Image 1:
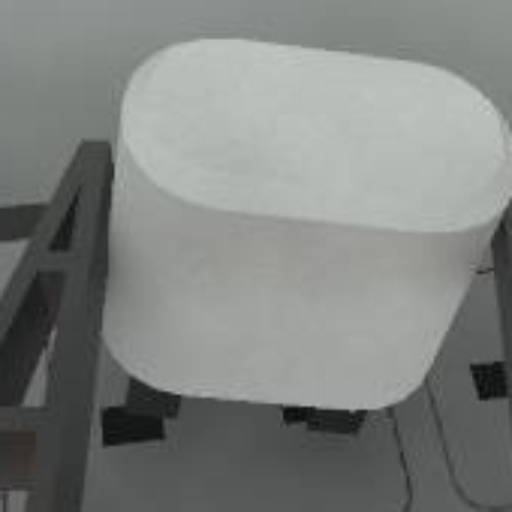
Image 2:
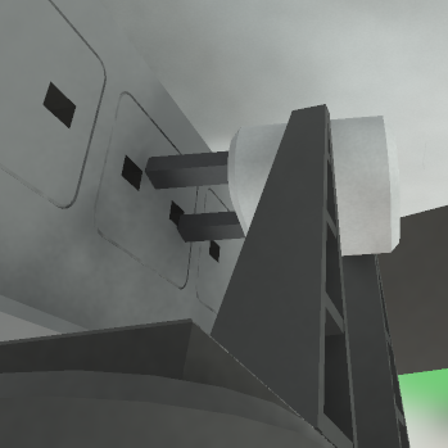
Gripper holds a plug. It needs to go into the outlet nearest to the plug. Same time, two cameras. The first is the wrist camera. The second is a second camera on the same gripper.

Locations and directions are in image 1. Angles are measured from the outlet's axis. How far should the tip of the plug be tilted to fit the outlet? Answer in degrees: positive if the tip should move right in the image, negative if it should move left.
+6.0°
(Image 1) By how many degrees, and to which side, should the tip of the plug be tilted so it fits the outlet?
6.0° to the right
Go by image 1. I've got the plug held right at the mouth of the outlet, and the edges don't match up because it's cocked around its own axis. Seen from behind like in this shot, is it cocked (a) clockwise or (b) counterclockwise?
a
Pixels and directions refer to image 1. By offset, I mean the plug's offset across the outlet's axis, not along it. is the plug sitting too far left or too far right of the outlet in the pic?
too far right
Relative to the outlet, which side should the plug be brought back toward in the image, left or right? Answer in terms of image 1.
Left
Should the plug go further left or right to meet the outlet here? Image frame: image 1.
left
